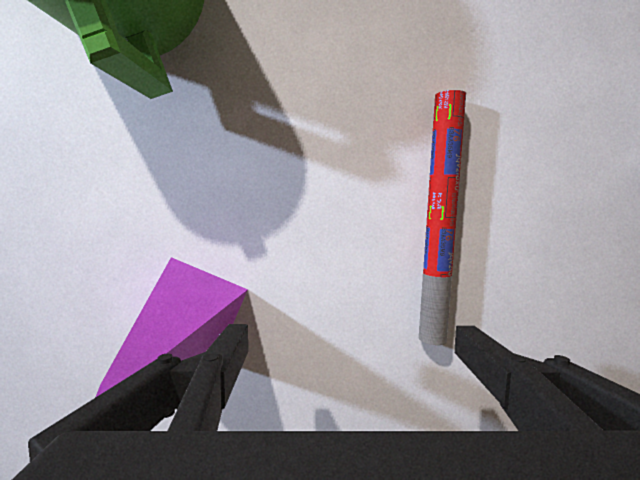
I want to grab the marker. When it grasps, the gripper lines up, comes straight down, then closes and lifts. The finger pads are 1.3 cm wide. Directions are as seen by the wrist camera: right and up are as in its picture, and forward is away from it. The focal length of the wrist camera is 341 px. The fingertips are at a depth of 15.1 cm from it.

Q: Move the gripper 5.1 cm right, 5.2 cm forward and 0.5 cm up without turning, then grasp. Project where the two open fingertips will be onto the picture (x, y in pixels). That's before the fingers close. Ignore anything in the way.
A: [352, 304] and [506, 305]

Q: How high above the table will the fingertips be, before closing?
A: 0.6 cm

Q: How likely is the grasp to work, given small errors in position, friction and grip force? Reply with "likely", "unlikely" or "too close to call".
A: likely

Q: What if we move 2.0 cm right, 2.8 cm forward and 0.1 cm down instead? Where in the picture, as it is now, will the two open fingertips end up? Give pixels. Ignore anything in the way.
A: [297, 325] and [471, 326]

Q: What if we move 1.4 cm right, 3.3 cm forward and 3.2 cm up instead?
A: [286, 261] and [456, 263]

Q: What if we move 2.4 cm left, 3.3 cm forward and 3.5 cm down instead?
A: [216, 385] and [386, 385]

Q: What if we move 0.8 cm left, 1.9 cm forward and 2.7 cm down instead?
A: [239, 382] and [423, 382]
